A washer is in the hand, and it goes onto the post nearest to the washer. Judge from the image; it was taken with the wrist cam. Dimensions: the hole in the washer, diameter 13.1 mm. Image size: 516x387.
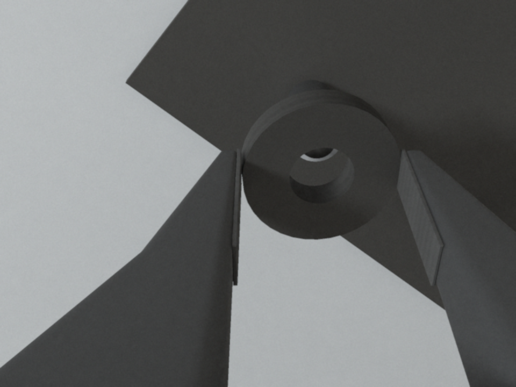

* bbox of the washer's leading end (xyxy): [240, 88, 391, 221]
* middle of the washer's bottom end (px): (316, 159)
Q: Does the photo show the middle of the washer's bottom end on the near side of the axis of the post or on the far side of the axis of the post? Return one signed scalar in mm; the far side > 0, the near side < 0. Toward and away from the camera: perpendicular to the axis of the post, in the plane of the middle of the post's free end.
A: -0.2
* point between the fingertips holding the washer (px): (319, 166)
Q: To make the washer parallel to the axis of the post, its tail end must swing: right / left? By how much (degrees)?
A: 5° left
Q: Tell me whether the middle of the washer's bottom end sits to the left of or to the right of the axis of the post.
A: left
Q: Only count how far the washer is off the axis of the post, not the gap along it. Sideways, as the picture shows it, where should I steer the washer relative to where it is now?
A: Further right
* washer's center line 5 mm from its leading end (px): (320, 172)
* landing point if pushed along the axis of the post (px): (313, 143)
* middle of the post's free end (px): (317, 143)
